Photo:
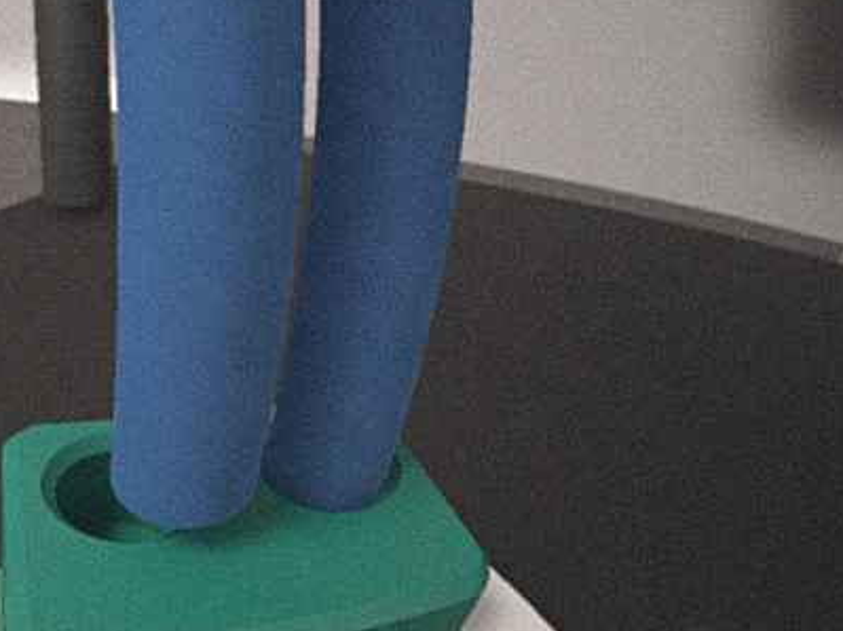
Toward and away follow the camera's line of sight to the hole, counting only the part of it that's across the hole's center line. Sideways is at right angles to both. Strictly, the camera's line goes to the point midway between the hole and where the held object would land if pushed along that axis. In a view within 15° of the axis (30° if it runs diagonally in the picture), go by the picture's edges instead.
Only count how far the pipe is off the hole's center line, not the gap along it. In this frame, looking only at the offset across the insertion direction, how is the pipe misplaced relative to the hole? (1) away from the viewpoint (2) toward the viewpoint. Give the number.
2
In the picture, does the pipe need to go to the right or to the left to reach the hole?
It needs to go to the left.
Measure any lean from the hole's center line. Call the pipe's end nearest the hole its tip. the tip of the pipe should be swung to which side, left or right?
left
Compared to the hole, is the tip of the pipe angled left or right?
Right.
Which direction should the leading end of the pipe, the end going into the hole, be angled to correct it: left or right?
left
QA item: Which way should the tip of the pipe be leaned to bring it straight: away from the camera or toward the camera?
The tip should be leaned 2° toward the camera.
